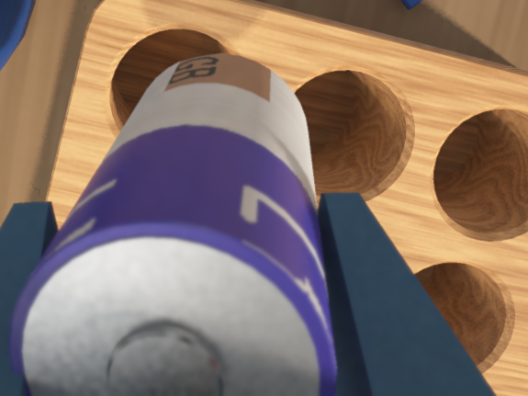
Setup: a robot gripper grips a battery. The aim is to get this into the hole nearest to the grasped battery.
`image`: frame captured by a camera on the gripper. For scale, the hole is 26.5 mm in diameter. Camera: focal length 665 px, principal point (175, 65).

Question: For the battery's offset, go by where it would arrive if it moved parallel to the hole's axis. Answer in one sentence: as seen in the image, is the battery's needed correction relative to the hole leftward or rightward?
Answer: Its needed correction is leftward.
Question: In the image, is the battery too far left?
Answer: No
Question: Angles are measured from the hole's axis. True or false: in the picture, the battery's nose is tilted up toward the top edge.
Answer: True
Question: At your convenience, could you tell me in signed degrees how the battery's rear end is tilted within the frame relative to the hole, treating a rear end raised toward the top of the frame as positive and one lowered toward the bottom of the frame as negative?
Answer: -6.0°
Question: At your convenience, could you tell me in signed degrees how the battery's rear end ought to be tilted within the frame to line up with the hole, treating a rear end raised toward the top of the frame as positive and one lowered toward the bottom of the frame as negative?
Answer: +6.0°
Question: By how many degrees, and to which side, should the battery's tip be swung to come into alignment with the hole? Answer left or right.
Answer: 12.4 degrees, left
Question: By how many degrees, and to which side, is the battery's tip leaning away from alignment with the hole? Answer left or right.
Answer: 12.4 degrees, right
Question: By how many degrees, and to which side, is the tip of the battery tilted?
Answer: 12.4° to the right
